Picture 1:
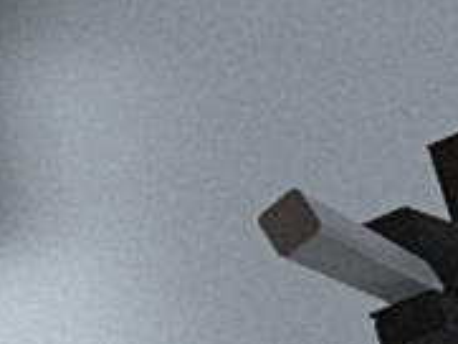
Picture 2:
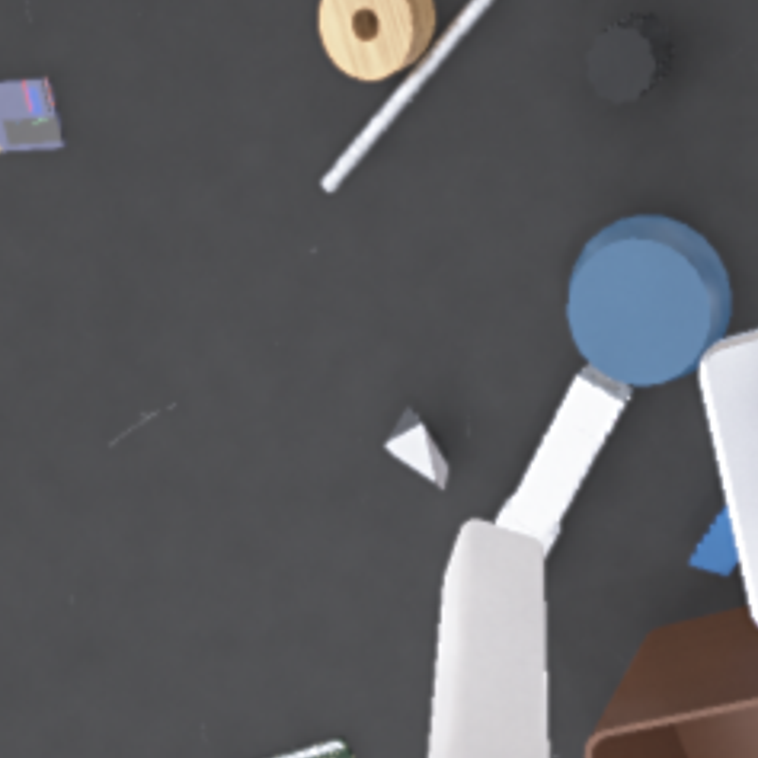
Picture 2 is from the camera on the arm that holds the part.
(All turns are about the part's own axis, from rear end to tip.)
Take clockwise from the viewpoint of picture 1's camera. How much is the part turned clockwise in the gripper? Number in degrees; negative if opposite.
-16
